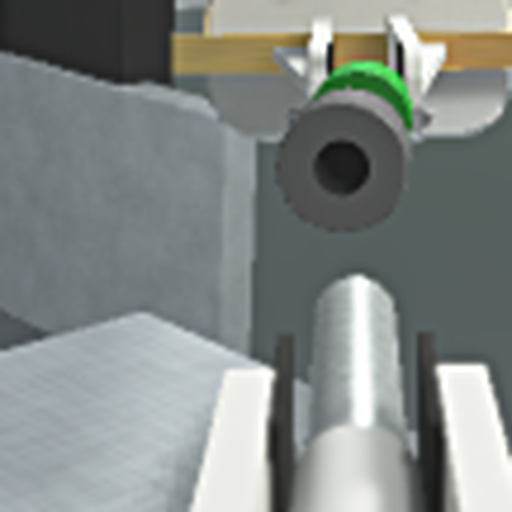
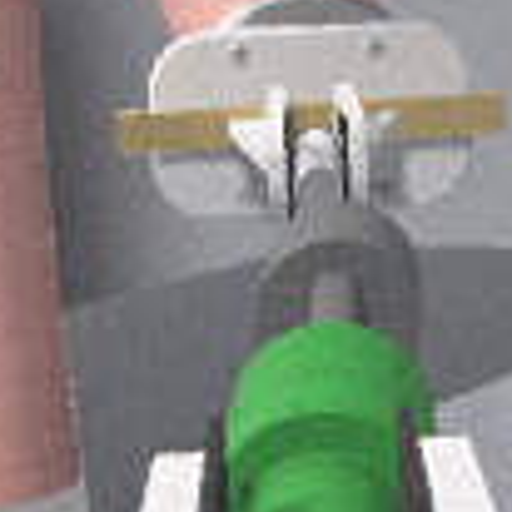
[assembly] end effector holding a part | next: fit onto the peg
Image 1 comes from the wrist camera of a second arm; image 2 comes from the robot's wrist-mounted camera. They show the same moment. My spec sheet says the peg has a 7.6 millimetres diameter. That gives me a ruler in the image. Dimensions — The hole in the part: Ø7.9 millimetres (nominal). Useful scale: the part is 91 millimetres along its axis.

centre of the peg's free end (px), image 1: [354, 316]
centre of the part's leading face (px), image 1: [341, 168]
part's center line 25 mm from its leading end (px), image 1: [350, 143]
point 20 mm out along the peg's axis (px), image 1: [354, 252]
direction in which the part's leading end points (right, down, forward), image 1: [-0.02, 0.08, -1.00]
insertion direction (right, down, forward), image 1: [0.03, 0.18, -0.98]
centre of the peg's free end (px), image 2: [320, 190]
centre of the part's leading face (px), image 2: [342, 275]
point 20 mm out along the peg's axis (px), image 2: [322, 206]
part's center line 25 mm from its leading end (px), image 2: [338, 339]
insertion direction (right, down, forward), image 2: [-0.04, -0.11, 0.99]
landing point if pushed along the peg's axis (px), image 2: [330, 204]
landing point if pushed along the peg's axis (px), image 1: [339, 339]
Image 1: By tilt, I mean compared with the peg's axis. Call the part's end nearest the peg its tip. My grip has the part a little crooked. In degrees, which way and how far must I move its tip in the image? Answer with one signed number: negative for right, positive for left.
-3.0°
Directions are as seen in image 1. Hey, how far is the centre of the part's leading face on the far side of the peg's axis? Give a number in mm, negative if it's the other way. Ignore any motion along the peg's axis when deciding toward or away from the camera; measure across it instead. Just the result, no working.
2.3
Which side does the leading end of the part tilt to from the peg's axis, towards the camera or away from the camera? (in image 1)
towards
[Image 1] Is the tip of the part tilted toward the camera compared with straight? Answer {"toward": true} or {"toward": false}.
{"toward": true}
